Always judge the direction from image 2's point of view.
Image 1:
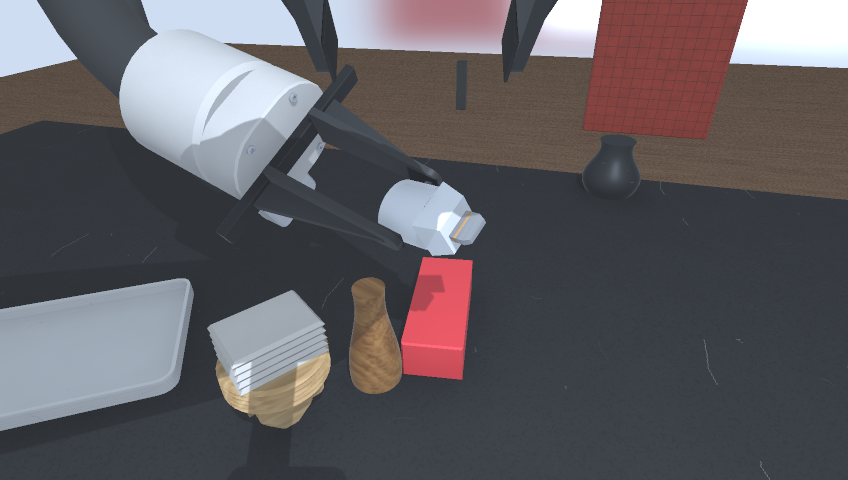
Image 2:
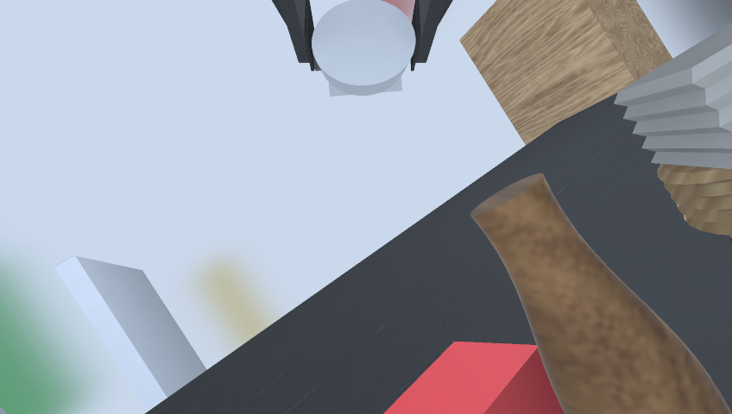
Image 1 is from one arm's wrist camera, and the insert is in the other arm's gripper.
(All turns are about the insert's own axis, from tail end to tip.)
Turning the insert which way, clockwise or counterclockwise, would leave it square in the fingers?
Clockwise
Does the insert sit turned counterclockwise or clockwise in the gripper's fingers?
Counterclockwise
